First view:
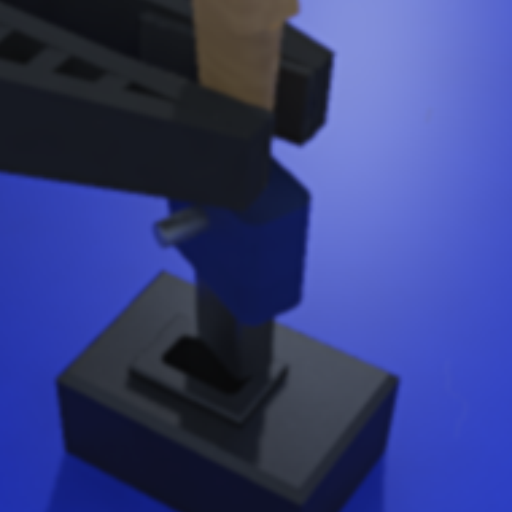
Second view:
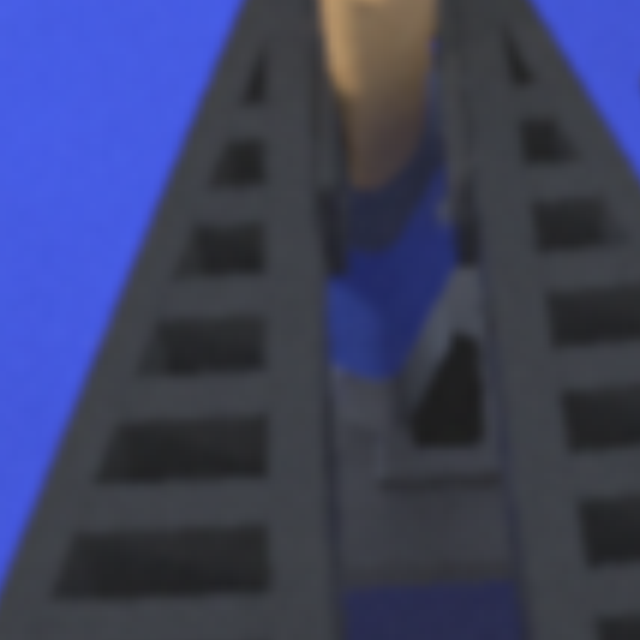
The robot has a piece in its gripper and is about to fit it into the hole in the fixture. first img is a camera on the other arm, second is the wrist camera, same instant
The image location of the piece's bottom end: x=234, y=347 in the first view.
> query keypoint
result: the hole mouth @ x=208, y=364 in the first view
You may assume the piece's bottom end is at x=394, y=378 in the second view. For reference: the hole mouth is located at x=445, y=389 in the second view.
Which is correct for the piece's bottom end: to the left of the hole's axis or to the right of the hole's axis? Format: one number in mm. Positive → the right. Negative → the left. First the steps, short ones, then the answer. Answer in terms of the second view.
Leading end at x=394, y=378, hole at x=445, y=389
Gap along the axis ≈ 0.2 mm
Pushed straight in, it lands at x=394, y=379
Its miss has a component of 50.3 px to the left
Scale that way ≈ 11.16 px/mm
Offset = 50.3 / 11.16 = 4.5 mm
Answer: -4.5
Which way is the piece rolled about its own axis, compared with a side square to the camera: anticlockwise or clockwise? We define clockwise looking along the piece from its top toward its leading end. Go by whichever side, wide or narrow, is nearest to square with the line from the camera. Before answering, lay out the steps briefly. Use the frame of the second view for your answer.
Across its leading end, its midline runs from x=364, y=367 to x=425, y=388
Square to the camera, that would run from x=362, y=378 to x=427, y=377
So it's rolled about 25° clockwise
Answer: clockwise
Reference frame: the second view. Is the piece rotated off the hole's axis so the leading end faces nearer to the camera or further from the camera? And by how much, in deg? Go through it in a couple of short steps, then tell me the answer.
If it were straight, the piece would be seen about 36° from end-on
It's seen about 35° from end-on
Its top leans 36 - 35 = 1° nearer to the camera, so its leading end points further from the camera
Answer: further, 1 degree
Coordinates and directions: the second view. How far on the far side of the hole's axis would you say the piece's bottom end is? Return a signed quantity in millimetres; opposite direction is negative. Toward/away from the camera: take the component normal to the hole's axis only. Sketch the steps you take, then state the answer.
The second view: leading end at x=394, y=378, hole at x=445, y=389
The first view: leading end at x=234, y=347, hole at x=208, y=364
Let g be the gap along the axis, d the offset away from the second view's camera, and s the offset to the right in the second view
s ≈ -4.5 mm
In the second view it looks 1.2 mm out along the axis: 0.58 g + 0.81 d + 0.02 s = 1.2
In the first view it looks 2.4 mm out along the axis: 0.69 g - 0.39 d - 0.61 s = 2.4
Solving: g = 0.3 mm, d = 1.4 mm
Answer: 1.4
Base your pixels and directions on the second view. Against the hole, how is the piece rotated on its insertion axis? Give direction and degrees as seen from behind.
Clockwise 26°
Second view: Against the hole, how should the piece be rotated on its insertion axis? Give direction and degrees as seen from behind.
Anticlockwise 26°
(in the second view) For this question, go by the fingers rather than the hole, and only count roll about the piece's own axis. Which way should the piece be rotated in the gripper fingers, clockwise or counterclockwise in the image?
Counterclockwise
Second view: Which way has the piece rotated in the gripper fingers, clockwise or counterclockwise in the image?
Clockwise
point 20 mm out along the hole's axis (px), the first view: x=209, y=256
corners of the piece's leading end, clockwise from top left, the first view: x=195, y=330, x=230, y=314, x=274, y=365, x=238, y=381
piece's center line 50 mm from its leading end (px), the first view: x=235, y=30
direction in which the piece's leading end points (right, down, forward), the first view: [0.07, 0.59, 0.80]
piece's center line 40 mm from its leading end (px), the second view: x=385, y=69
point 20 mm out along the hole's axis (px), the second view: x=440, y=248
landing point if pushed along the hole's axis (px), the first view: x=234, y=348
